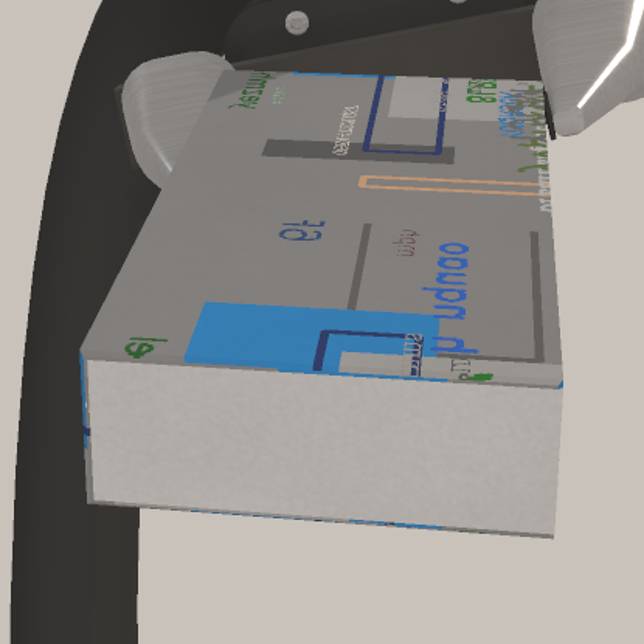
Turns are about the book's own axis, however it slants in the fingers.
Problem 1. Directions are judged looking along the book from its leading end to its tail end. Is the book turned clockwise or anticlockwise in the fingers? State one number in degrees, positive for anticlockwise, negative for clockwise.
-13
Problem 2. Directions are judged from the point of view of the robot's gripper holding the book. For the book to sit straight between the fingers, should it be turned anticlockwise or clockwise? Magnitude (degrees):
Clockwise, 13 degrees
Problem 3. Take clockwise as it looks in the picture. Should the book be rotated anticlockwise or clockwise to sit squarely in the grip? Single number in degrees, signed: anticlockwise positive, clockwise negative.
13
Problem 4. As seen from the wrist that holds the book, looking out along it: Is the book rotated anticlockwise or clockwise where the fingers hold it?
Anticlockwise
